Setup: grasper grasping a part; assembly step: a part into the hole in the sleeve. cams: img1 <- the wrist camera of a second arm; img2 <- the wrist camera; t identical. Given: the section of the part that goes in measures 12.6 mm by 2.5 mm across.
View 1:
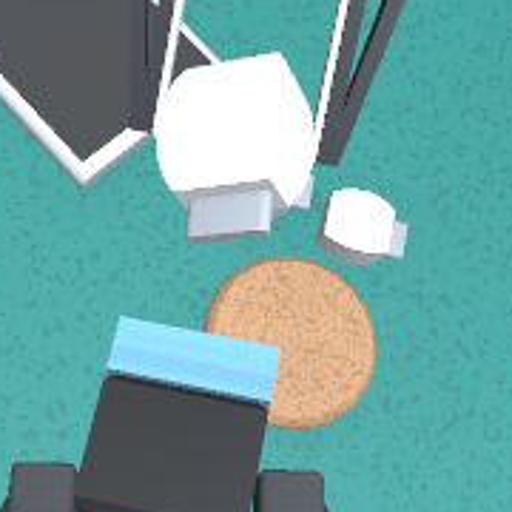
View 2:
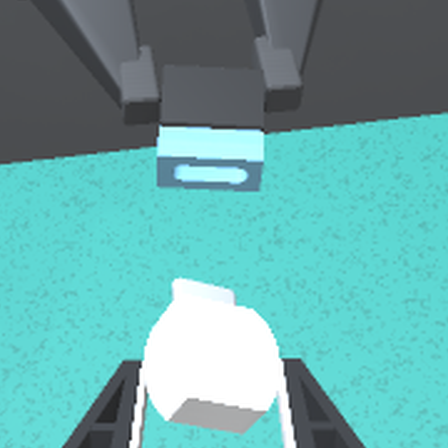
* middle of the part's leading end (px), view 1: (226, 237)
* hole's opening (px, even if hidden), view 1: (198, 348)
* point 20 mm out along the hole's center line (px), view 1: (227, 215)
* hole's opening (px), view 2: (209, 174)
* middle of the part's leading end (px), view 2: (203, 287)
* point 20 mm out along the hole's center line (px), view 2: (206, 263)
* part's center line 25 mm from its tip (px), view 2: (215, 406)
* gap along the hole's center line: 20.9 mm
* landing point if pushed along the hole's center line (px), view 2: (207, 196)
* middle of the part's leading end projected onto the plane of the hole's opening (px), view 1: (197, 370)

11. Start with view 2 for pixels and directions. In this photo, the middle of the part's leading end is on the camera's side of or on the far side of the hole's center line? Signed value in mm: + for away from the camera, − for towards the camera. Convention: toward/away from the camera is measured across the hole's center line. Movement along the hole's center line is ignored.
6.8

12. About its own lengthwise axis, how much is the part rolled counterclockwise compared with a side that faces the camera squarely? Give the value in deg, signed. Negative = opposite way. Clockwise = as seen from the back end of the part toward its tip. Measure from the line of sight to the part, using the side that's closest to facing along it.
-29.9

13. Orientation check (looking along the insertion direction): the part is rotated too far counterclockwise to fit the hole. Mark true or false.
False

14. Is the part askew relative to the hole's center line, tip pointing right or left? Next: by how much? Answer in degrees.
left, 6.3°

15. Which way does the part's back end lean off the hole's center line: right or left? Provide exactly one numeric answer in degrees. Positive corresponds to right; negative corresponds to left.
6.3

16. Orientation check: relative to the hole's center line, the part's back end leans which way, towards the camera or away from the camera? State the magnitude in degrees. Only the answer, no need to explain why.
towards, 5.3°

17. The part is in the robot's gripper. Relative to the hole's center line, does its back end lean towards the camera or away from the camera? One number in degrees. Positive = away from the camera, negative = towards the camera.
-5.3

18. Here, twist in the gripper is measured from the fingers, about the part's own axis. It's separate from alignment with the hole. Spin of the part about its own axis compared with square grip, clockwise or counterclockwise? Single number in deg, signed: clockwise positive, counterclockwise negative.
27.0
